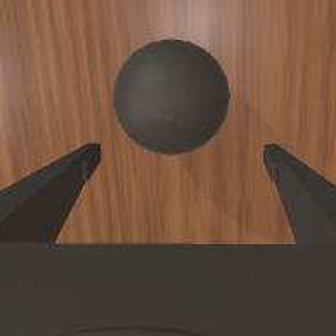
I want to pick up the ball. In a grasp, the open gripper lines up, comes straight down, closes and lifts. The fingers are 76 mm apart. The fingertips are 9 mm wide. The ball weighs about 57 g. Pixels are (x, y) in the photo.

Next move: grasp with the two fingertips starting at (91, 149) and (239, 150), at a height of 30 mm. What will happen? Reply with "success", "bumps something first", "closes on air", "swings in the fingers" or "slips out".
slips out
